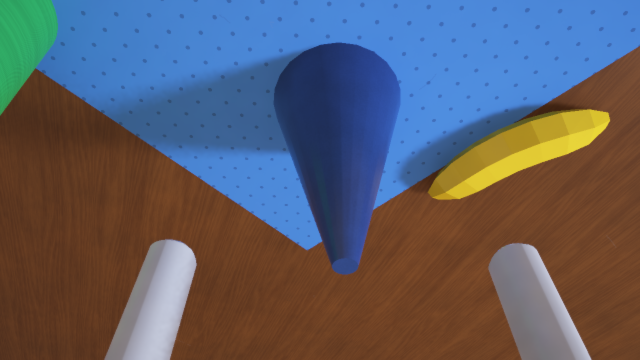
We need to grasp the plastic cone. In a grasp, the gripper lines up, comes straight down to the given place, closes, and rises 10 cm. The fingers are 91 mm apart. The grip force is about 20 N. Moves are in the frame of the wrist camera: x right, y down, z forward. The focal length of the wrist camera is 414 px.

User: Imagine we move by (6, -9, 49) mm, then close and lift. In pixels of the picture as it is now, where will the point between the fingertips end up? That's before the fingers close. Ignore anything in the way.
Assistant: (349, 214)

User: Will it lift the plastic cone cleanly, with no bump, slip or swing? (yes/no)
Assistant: yes

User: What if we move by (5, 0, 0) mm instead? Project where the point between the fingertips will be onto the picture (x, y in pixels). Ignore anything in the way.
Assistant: (357, 255)

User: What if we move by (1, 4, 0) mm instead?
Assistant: (345, 268)

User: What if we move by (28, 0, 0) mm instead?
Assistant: (433, 255)

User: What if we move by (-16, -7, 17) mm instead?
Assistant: (293, 228)
